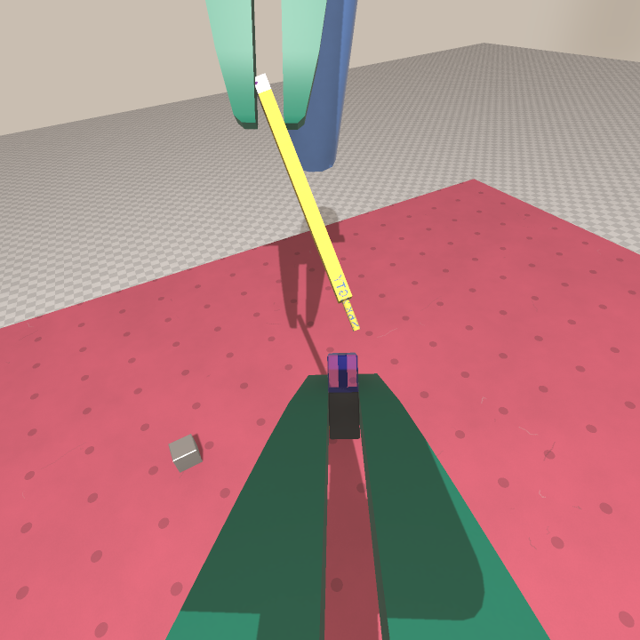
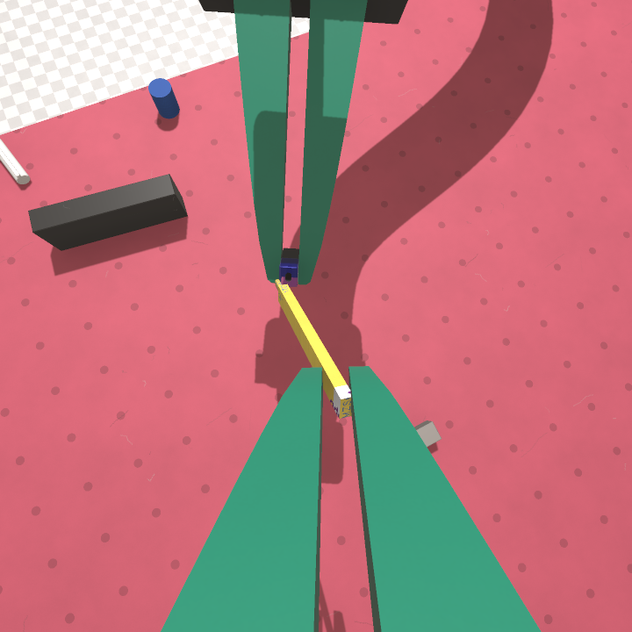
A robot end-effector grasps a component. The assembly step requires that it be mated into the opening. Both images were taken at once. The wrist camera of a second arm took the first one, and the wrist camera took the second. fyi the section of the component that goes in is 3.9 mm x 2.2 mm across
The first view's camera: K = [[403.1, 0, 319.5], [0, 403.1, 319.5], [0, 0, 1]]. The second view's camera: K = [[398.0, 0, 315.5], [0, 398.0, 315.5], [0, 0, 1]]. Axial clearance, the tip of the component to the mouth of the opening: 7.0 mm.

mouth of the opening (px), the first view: (342, 353)
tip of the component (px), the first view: (356, 330)
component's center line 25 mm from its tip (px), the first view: (326, 252)
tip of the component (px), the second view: (277, 282)
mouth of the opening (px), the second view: (288, 277)
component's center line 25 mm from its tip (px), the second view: (292, 310)
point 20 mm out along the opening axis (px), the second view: (285, 297)
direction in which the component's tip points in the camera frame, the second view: [-0.33, -0.52, 0.79]
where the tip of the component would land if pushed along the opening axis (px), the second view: (278, 276)
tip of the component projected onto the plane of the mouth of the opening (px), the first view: (357, 353)

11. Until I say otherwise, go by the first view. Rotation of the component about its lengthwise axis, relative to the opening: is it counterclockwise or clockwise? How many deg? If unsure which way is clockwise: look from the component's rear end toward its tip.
Hard to tell from this view: probably between 25° clockwise and 6° counterclockwise. I'd look again from closer, or from another side.

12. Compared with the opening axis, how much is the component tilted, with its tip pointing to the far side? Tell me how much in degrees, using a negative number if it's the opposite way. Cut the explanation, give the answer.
-1

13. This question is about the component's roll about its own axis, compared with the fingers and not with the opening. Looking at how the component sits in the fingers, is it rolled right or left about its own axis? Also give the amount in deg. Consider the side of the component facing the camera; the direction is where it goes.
Hard to tell from this view: somewhere between 14° left and 18° right. I'd look again from closer, or from another side.

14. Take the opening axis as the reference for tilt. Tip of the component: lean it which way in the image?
Left

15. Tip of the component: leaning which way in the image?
Right

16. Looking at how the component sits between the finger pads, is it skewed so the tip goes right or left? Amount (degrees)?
20° right
